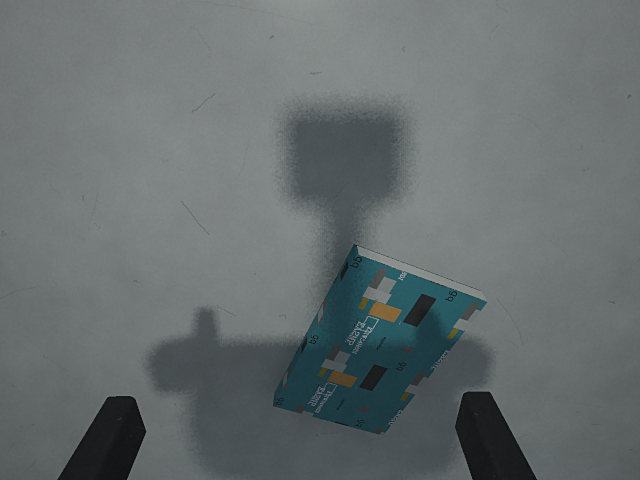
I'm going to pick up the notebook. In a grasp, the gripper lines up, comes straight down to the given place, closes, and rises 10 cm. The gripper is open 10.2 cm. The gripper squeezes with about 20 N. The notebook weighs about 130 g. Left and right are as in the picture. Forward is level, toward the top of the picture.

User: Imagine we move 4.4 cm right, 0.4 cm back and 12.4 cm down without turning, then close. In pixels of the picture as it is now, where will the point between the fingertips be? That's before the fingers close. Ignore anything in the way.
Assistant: [380, 237]

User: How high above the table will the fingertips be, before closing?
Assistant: 0.6 cm

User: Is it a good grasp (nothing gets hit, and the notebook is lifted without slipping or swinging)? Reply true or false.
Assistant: false

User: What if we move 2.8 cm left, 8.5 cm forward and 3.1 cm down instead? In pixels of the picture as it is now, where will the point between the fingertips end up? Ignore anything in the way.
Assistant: [197, 122]

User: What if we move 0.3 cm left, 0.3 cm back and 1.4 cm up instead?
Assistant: [288, 462]

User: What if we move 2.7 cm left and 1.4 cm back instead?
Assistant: [221, 441]

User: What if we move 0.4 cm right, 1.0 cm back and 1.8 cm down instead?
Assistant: [311, 389]
